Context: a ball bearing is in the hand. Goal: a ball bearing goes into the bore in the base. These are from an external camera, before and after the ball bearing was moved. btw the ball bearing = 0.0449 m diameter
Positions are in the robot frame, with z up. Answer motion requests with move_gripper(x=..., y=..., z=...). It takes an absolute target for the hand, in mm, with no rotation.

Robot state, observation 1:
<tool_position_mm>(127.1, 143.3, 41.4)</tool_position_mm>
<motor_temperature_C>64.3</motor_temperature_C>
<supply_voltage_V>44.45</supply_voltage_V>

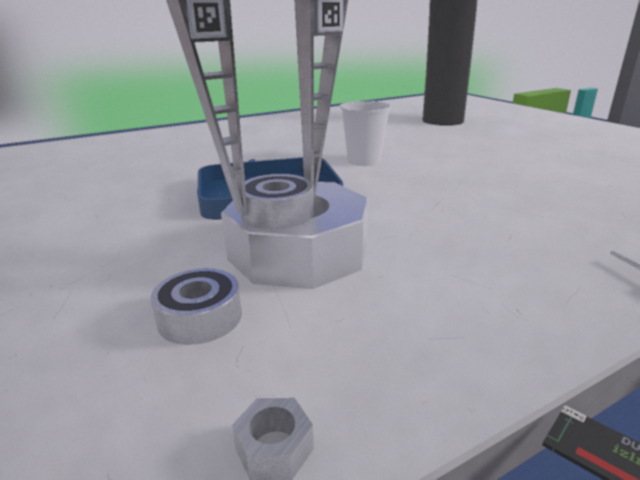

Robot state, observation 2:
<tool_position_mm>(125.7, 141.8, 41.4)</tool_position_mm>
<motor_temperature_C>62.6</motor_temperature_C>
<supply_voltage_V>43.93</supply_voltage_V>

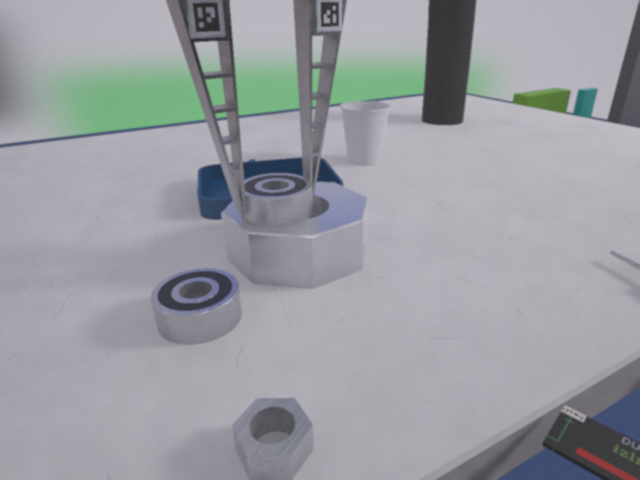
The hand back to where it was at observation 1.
move_gripper(x=127.1, y=143.3, z=41.4)
